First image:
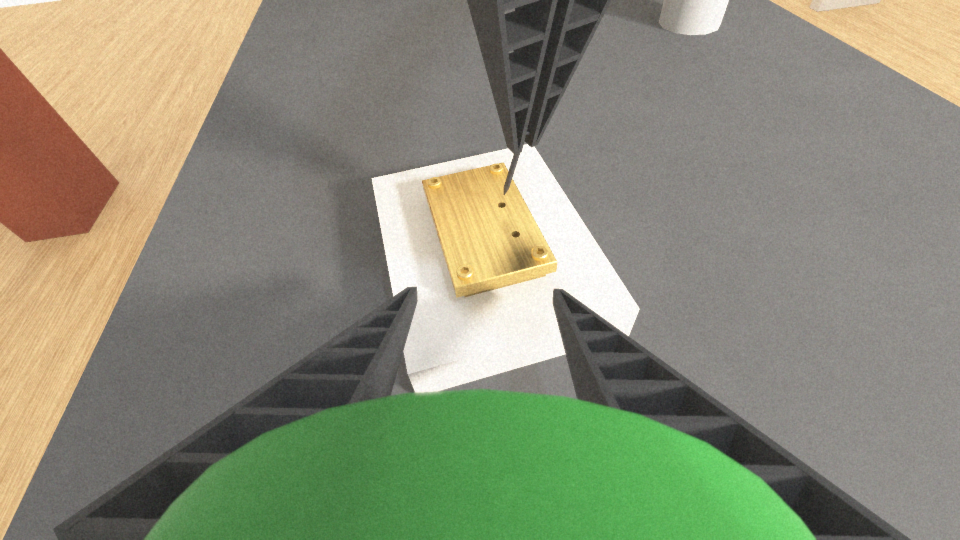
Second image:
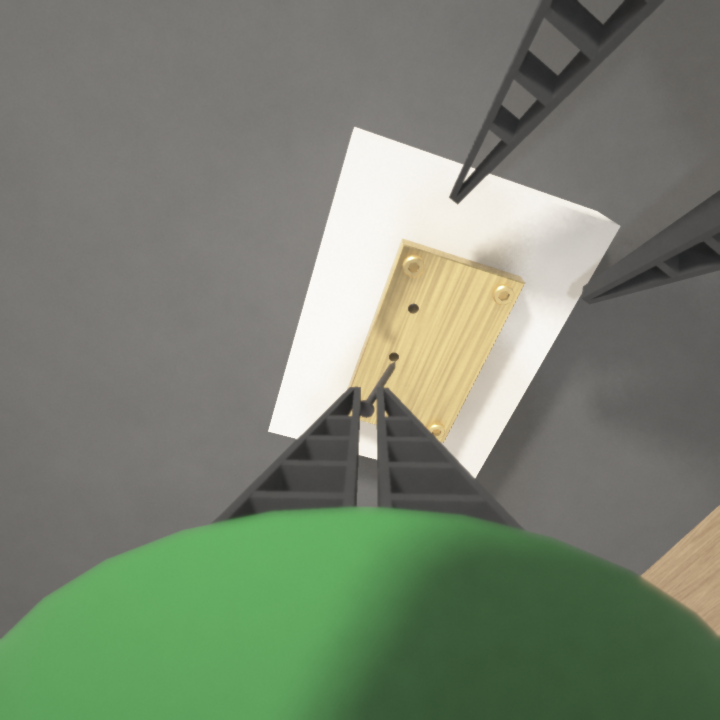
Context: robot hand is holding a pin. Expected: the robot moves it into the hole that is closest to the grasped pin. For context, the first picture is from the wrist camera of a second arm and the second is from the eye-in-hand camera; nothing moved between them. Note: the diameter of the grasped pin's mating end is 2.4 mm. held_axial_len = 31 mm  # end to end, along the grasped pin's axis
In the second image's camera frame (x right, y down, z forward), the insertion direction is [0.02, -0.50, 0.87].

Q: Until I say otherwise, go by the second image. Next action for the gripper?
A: Tilt the pin's rear end 18° to the right and 3° away from the viewer, pivoting on its tip. Move the pin 2 mm away from the viewer. Then slide it straight in.
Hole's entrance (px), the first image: (501, 205)
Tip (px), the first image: (504, 195)
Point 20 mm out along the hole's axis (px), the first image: (500, 168)
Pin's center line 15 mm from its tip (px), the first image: (513, 164)
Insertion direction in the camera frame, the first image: [0.06, 0.65, 0.76]
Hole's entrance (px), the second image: (393, 357)
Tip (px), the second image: (395, 362)
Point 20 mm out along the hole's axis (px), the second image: (396, 388)
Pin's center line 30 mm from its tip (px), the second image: (365, 408)
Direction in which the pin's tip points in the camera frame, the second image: [0.34, -0.44, 0.83]
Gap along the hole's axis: 7 mm
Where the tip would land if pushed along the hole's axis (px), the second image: (394, 351)
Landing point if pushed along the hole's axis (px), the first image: (504, 207)

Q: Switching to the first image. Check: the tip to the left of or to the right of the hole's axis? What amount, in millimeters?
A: Right, 1 mm

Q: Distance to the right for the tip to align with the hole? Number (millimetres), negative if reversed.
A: -1
